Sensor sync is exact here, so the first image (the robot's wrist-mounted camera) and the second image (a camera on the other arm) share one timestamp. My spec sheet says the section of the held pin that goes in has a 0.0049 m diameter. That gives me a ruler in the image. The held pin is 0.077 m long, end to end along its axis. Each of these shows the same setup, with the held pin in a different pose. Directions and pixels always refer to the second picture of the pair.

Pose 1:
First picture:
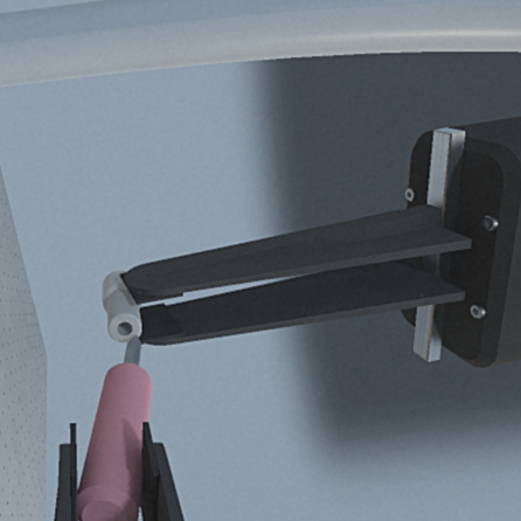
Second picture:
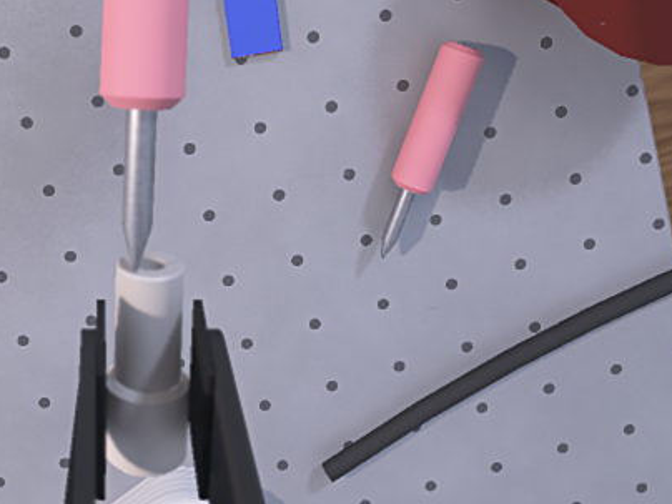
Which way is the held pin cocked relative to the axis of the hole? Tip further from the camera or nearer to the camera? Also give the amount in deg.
Nearer, 9°
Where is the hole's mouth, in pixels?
[150, 263]
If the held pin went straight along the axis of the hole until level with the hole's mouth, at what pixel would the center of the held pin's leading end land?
[135, 272]

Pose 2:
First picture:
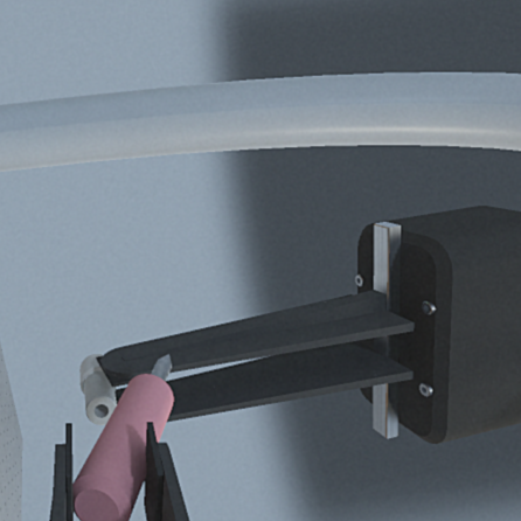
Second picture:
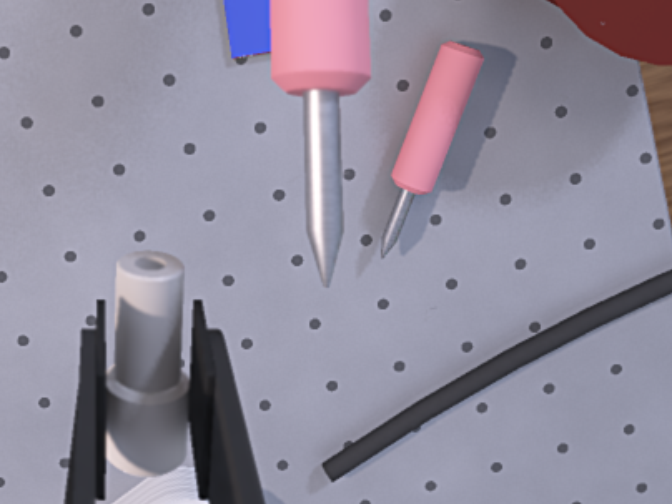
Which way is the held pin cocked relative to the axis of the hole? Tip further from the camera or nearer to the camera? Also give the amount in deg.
Nearer, 20°
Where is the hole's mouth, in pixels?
[150, 263]
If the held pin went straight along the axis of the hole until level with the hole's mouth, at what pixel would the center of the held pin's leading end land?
[323, 341]

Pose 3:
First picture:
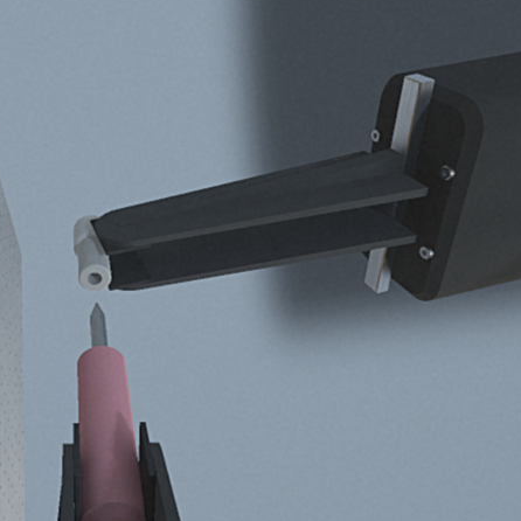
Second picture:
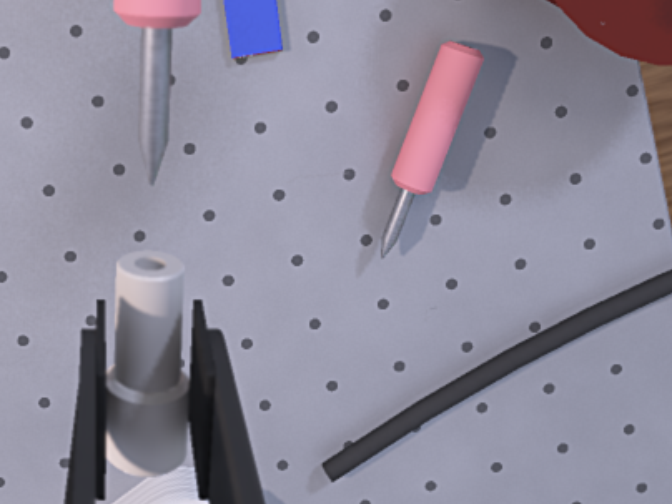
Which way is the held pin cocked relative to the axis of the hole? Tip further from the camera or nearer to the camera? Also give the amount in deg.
0°
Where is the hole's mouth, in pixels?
[150, 263]
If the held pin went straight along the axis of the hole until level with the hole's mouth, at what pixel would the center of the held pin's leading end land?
[149, 263]
